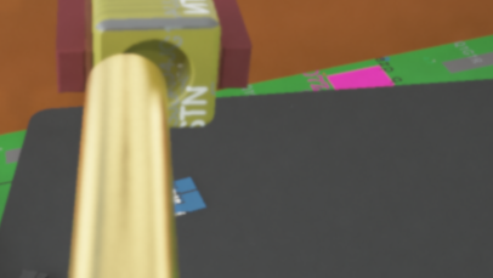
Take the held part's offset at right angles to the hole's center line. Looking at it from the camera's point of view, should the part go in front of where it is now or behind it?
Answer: behind
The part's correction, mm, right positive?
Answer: 6.1 mm
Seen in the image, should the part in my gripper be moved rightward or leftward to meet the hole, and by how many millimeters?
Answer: Rightward, 6.1 mm
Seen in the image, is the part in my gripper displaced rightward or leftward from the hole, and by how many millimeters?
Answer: Leftward, 6.1 mm
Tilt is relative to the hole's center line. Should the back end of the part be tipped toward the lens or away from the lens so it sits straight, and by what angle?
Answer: Away from the lens, 3°
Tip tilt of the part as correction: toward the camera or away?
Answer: As correction, the tip should be tilted 3° toward the camera.
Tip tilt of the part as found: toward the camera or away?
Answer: As found, the tip is tilted 3° away from the camera.
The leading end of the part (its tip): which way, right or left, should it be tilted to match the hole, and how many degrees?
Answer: Left, 3°
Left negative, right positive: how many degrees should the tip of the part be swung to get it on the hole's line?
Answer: -3°
